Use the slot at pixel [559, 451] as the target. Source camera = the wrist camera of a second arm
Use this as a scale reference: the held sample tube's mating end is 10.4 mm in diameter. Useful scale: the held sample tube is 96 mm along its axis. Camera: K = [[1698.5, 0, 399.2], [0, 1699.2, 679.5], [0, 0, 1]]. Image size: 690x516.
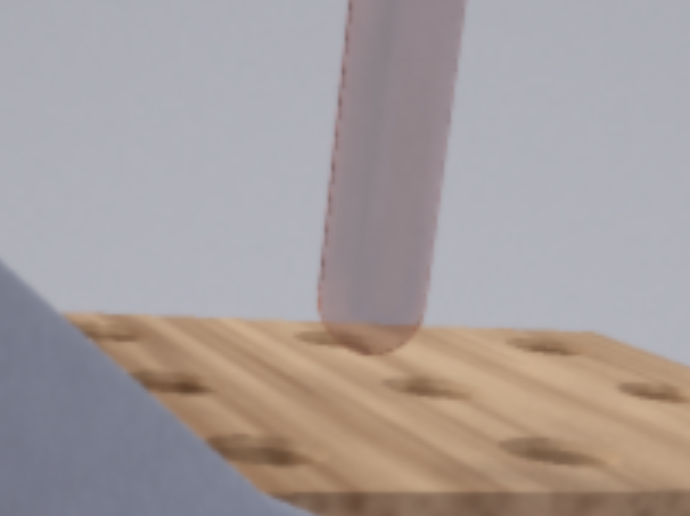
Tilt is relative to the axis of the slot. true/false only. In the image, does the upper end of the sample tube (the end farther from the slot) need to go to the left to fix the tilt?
true
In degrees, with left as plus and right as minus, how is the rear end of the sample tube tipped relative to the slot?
-2°
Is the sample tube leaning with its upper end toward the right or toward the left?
Its upper end is leaning toward the right.
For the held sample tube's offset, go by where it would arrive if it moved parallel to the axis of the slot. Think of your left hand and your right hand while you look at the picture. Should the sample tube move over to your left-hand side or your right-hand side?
It should move over to the right-hand side.
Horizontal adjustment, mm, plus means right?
20.4 mm
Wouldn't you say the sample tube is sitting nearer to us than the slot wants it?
Yes
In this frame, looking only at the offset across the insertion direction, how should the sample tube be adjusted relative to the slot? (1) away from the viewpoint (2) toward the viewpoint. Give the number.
1
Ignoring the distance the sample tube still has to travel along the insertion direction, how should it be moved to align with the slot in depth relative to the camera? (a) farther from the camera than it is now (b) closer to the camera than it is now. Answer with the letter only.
a
